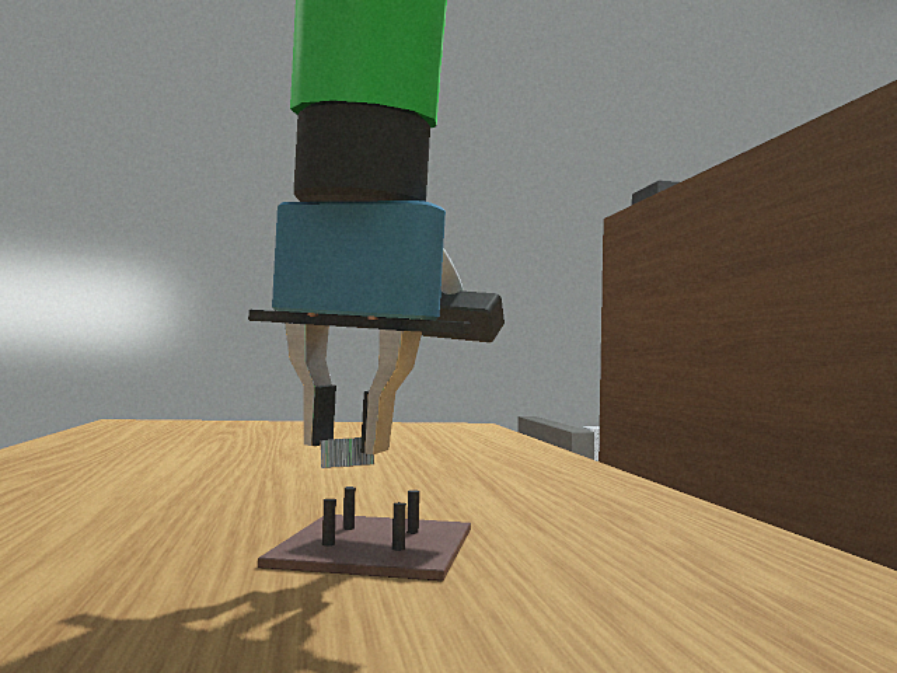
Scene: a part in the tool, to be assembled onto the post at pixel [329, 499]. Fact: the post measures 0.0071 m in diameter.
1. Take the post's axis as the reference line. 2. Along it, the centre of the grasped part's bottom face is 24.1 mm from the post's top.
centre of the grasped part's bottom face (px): (348, 466)
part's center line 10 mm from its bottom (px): (347, 446)
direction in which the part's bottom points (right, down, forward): [0.07, 0.98, -0.18]
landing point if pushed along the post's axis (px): (346, 514)
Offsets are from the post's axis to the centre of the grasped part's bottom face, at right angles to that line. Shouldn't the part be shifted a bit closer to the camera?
No
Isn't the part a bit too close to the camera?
Yes
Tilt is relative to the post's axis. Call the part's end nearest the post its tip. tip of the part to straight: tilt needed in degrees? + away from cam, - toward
+9°
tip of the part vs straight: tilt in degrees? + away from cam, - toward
-9°
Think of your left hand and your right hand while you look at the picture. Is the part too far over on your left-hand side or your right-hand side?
It's too far over on the right-hand side.
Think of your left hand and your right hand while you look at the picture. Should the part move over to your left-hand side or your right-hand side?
It should move over to the left-hand side.
